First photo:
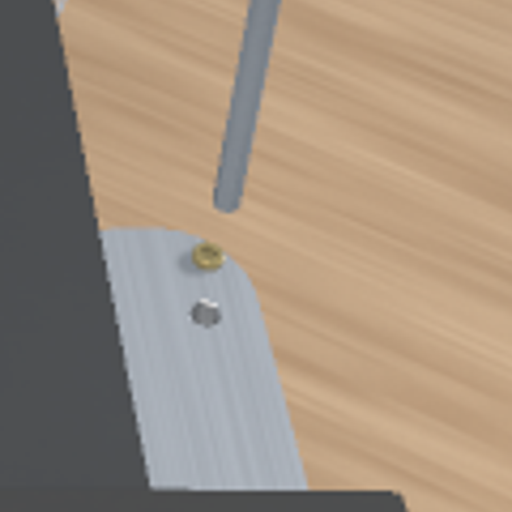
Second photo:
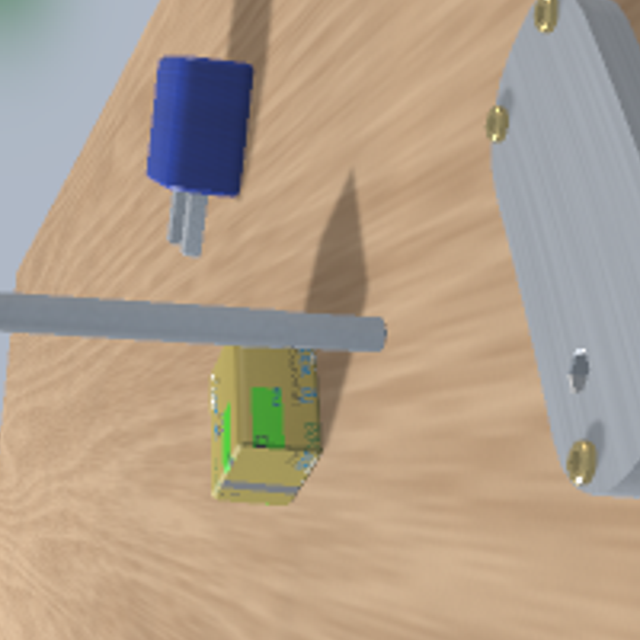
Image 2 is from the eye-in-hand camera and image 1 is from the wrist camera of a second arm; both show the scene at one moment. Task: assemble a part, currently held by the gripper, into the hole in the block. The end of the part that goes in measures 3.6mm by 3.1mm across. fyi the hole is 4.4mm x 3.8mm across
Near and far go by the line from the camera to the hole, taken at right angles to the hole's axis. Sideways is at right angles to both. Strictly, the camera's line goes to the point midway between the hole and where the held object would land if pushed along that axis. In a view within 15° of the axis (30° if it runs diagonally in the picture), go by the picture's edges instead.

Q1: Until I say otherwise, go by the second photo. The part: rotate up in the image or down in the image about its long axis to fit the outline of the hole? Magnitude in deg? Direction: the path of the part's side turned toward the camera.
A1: Unclear from this view: probably between 14° up and 22° down. I'd look again from closer, or from another side.
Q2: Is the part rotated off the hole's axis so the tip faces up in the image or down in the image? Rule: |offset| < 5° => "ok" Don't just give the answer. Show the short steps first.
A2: Tip at (381, 335)
30 mm back along its center line: (72, 316)
If it were straight, that would be at (70, 301)
The difference has a component of 14.9 px down in the image
At about 11.05 px/mm, that's 14.9 / 11.05 = 1.3 mm
Its rear end leans asin(1.3 / 30) = 2° that way, so its tip points up in the image
Answer: ok
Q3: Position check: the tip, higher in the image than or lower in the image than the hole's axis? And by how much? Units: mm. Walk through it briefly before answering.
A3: Tip at (381, 335), hole at (578, 371)
Gap along the axis ≈ 22.0 mm
Pushed straight in, it lands at (582, 357)
Its miss has a component of 14.1 px up in the image
Scale that way ≈ 10.25 px/mm
Offset = 14.1 / 10.25 = 1.4 mm
Answer: higher, 1.4 mm
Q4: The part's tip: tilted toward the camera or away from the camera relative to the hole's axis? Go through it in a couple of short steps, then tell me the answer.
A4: If it were straight, the part would be seen about 71° from end-on
It's seen about 67° from end-on
Its rear end leans 71 - 67 = 4° toward the camera, so its tip points away from the camera
Answer: away
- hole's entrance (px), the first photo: (205, 313)
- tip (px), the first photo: (225, 205)
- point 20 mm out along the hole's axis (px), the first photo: (232, 211)
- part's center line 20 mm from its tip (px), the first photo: (249, 84)
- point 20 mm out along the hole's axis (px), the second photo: (396, 351)
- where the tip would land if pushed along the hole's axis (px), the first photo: (195, 317)
